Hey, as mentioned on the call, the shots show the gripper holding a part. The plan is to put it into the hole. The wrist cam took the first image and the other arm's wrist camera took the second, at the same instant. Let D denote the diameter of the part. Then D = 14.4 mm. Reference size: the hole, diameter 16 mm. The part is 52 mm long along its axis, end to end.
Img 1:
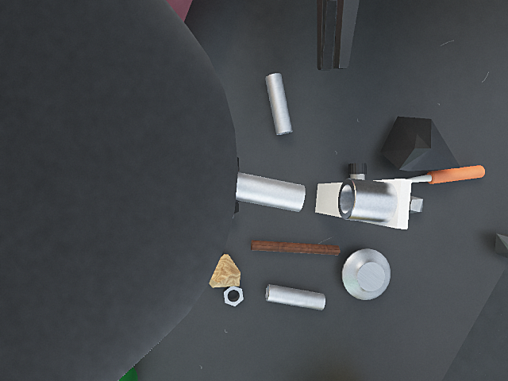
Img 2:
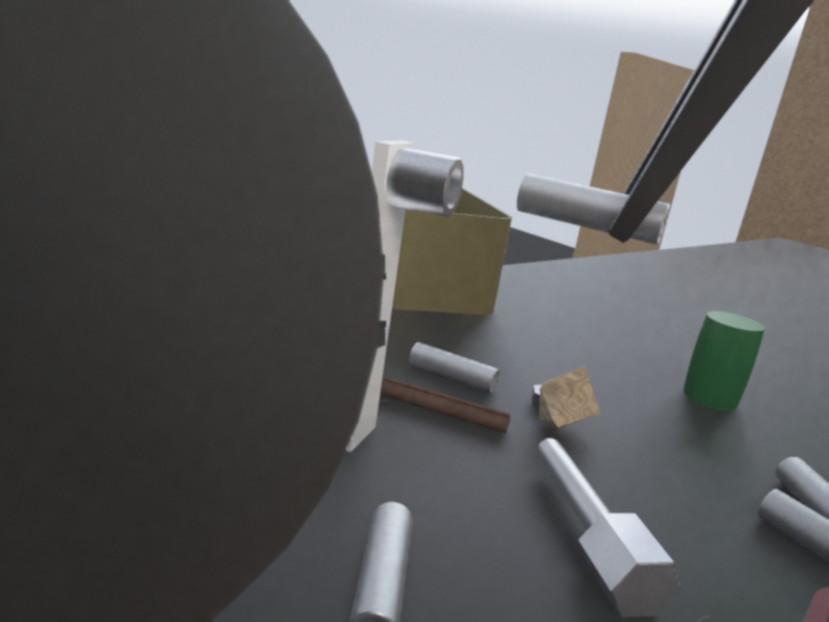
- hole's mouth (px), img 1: (345, 198)
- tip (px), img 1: (300, 198)
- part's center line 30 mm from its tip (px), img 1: (246, 187)
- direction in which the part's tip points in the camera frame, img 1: [0.97, 0.19, 0.11]
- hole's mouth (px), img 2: (454, 188)
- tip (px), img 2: (523, 192)
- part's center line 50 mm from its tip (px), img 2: (659, 223)
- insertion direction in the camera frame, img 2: [-0.92, -0.25, 0.30]
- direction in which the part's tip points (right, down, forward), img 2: [-0.88, -0.29, 0.38]
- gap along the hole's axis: 26.6 mm
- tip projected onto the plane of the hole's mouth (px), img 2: (457, 179)
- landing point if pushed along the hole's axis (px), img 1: (347, 203)
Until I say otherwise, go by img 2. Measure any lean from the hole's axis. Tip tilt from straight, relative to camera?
5° away from the camera.
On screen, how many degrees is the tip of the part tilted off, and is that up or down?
2°, up
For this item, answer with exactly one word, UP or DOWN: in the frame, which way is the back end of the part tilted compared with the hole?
DOWN
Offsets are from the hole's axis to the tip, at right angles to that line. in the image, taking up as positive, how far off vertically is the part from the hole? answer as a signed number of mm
+3.4 mm
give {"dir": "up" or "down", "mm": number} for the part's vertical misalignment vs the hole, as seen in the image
{"dir": "up", "mm": 3.4}
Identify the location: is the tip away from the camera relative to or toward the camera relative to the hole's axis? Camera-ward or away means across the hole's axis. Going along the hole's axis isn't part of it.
away
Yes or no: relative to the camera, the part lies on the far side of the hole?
Yes
